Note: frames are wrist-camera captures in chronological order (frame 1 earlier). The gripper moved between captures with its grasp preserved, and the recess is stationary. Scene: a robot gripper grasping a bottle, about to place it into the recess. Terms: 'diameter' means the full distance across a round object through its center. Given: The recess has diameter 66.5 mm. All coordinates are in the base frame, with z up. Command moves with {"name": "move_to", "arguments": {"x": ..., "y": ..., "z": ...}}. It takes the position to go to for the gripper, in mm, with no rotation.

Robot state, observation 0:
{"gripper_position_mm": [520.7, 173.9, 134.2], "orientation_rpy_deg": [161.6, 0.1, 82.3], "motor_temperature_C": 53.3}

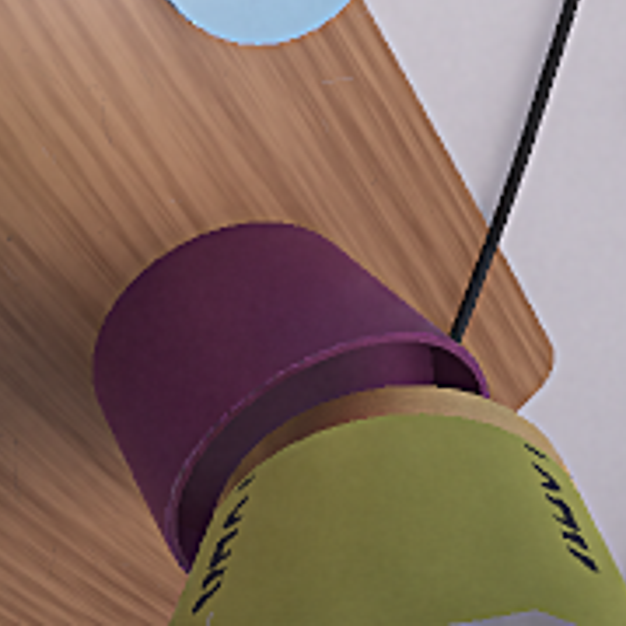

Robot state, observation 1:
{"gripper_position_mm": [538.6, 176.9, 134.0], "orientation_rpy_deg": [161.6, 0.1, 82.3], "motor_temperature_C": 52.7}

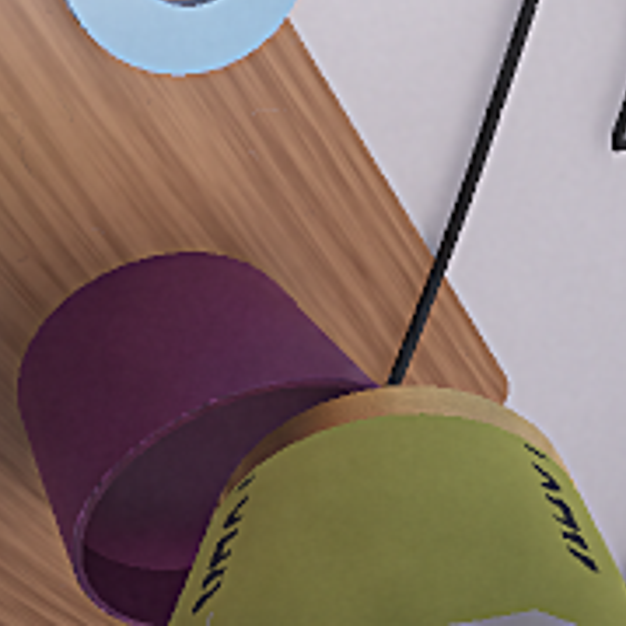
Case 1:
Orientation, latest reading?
[161.6, 0.1, 82.3]
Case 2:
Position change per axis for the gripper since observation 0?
[17.9, 3.0, -0.2]
